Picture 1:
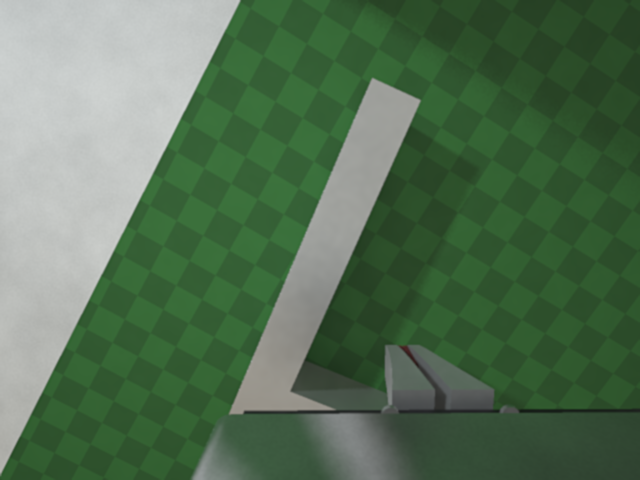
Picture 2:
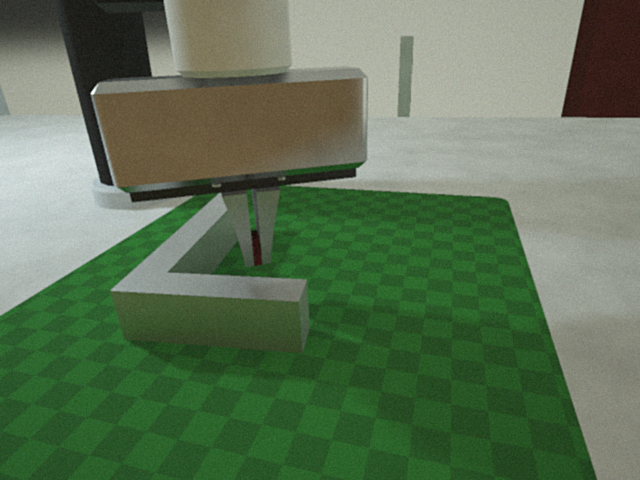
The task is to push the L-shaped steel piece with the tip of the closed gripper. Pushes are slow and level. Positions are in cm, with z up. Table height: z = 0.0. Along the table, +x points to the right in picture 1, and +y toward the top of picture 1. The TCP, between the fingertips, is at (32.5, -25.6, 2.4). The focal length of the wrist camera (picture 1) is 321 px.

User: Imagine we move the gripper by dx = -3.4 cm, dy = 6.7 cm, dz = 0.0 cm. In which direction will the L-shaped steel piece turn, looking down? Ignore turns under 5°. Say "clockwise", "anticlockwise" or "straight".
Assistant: anticlockwise
